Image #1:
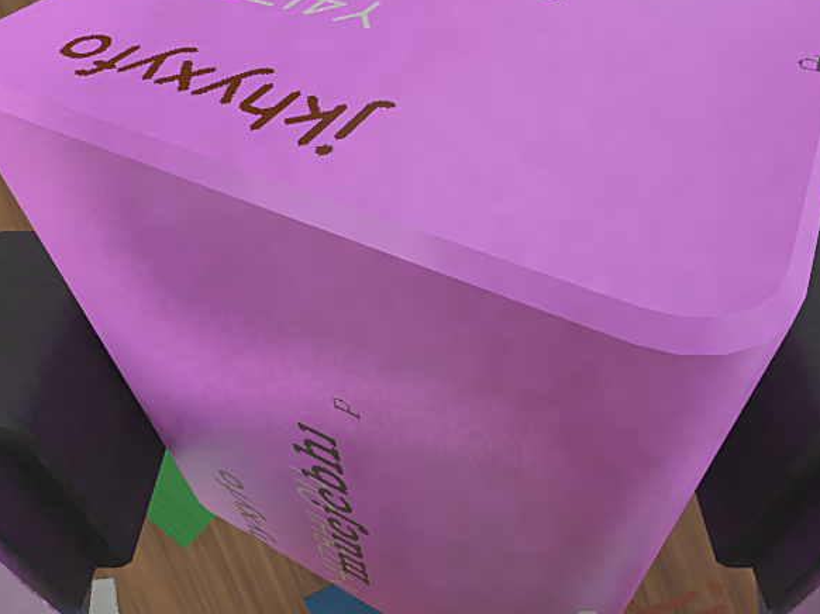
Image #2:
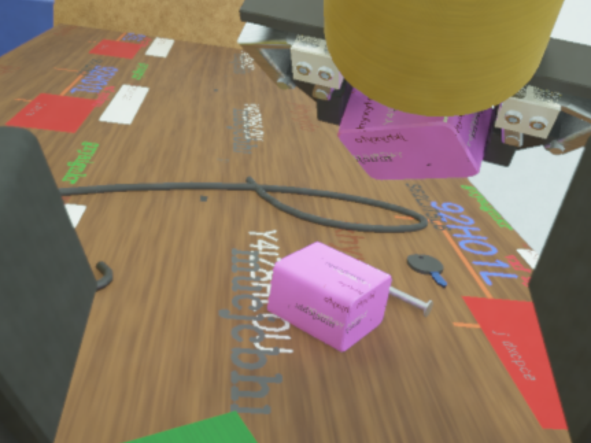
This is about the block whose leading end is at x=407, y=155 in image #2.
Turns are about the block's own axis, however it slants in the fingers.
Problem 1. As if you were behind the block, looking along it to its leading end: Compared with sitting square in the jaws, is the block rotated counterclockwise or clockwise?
clockwise
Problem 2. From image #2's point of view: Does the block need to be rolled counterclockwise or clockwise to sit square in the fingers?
clockwise
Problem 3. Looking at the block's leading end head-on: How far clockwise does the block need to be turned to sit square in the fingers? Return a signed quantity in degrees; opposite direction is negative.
29
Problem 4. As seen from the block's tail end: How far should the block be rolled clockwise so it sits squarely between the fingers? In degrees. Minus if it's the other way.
-29
